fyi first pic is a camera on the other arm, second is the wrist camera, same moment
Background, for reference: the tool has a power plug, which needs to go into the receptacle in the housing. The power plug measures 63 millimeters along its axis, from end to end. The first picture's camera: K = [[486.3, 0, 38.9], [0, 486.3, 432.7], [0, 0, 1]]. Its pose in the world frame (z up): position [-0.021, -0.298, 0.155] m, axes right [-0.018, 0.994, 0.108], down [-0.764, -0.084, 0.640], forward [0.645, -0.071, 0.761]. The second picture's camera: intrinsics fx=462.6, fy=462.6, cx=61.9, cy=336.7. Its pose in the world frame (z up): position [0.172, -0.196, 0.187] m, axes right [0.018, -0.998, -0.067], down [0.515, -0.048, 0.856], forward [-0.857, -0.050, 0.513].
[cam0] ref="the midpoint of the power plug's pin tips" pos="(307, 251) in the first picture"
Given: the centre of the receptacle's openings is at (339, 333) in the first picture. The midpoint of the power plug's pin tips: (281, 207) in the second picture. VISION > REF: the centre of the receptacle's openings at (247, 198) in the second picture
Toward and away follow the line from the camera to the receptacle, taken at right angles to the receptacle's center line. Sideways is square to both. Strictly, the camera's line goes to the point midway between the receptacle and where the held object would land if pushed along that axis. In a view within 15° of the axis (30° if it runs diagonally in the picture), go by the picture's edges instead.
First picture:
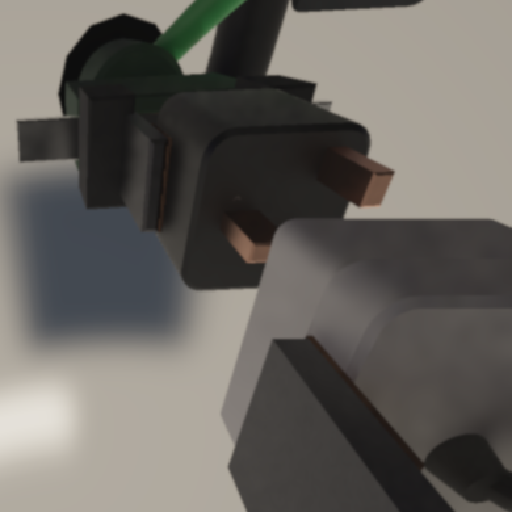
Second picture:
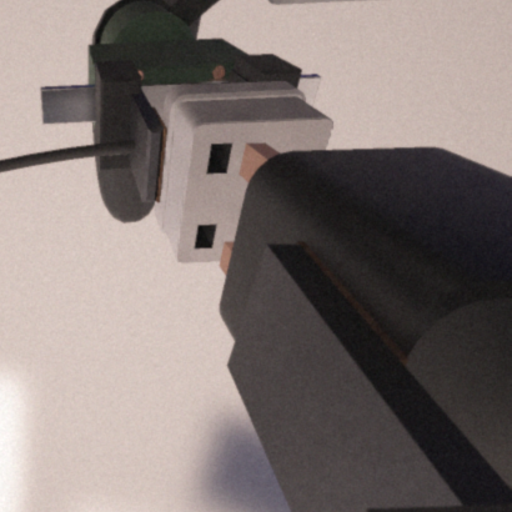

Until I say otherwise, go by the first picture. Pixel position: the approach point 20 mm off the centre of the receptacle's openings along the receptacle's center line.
(294, 287)
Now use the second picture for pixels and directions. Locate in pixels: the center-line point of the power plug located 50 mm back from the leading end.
(433, 346)
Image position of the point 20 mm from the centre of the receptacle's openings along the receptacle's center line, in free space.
(273, 234)
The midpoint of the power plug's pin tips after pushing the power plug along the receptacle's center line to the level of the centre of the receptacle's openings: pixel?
(251, 172)
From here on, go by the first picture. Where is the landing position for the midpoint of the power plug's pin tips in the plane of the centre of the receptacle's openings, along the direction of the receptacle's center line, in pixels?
(358, 295)
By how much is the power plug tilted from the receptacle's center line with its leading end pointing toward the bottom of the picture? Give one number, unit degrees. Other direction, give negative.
1
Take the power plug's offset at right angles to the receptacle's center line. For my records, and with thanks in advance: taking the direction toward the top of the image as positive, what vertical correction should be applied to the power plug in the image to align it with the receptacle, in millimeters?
-6.1 mm
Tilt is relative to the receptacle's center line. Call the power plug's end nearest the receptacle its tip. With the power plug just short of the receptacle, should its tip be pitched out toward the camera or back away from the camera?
Out toward the camera
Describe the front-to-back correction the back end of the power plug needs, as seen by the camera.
Leaning away from the camera
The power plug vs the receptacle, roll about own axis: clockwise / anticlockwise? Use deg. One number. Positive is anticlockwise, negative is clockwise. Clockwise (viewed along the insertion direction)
-2
